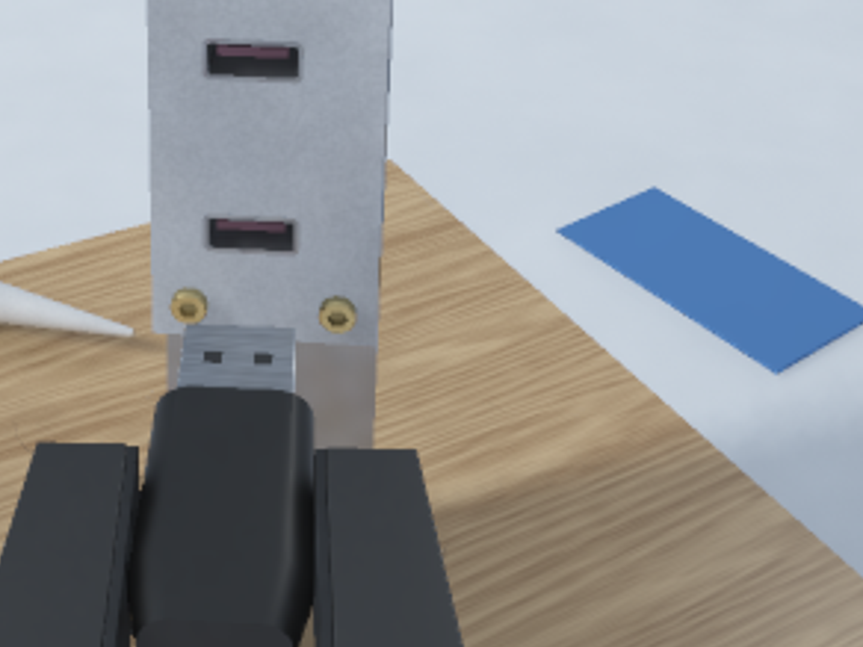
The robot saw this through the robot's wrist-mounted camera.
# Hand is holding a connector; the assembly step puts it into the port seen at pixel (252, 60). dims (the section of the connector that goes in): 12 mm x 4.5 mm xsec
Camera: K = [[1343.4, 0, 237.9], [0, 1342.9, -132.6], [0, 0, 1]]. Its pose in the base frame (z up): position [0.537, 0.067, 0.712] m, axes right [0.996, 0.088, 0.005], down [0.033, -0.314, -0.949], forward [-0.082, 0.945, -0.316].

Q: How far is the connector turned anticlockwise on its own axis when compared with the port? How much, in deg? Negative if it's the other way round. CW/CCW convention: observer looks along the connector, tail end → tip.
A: 0
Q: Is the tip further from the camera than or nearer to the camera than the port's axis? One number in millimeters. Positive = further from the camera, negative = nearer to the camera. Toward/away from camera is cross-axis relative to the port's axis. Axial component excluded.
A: 13
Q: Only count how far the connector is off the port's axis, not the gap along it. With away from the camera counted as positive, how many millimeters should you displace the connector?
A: -13 mm
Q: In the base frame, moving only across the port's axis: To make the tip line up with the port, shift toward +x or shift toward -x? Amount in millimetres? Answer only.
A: -x, 2 mm
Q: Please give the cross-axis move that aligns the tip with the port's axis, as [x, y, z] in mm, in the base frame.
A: [-2.0, 0.0, 13.8]
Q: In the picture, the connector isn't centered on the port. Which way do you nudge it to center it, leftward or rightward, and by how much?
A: Leftward, 4 mm
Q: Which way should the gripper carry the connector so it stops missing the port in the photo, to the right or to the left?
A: It should carry it to the left.
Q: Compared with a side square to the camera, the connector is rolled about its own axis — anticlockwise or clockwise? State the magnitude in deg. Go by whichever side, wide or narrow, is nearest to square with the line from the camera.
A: anticlockwise, 4°
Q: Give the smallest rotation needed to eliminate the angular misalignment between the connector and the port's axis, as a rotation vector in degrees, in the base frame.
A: [1, 0, -2]
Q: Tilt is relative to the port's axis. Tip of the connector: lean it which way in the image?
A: Right
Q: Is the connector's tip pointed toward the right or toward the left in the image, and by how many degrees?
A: Toward the left, 2°
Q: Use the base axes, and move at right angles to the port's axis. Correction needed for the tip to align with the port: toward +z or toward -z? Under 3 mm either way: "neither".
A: +z
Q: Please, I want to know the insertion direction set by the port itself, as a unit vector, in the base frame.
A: [0.00, 1.00, 0.00]
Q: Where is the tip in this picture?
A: [240, 342]
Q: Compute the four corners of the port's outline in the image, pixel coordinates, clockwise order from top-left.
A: [207, 42], [298, 46], [297, 78], [207, 74]
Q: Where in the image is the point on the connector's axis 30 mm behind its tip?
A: [222, 558]
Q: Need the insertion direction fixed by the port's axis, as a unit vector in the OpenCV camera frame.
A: [0.09, -0.31, 0.95]
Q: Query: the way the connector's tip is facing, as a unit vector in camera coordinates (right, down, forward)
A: [0.06, -0.30, 0.95]
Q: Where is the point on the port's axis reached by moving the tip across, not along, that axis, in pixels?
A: [223, 231]
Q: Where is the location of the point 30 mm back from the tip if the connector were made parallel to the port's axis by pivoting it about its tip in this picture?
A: [211, 562]
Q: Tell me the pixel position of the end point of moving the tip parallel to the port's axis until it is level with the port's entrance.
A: [266, 152]
